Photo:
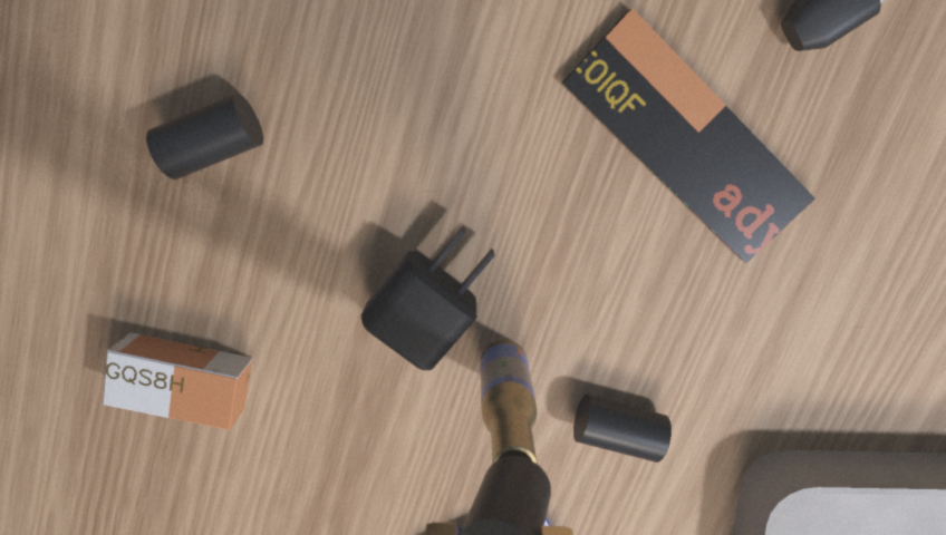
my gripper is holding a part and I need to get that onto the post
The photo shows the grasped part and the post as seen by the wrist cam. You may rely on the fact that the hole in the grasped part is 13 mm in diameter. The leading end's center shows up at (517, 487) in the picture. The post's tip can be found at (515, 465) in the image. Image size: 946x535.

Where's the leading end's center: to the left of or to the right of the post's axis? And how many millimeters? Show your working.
Leading end at (517, 487), post at (515, 465)
Gap along the axis ≈ 9.8 mm
Pushed straight on, it lands at (515, 466)
Its miss has a component of 0.1 px to the left
Scale that way ≈ 3.62 px/mm
Offset = 0.1 / 3.62 = 0.0 mm
Answer: 0.0 mm

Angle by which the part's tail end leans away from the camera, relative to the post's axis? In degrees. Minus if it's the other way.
-7

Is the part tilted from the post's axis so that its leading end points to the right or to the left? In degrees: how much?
Right, 12 degrees

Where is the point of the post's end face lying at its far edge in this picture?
(517, 485)

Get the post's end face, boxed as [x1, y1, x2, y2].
[492, 445, 537, 485]

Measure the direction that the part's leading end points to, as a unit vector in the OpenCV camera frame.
[0.22, -0.18, 0.96]

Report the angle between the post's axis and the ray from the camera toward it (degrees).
33 degrees

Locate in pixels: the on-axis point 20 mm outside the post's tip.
(519, 511)

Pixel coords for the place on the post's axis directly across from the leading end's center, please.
(517, 486)
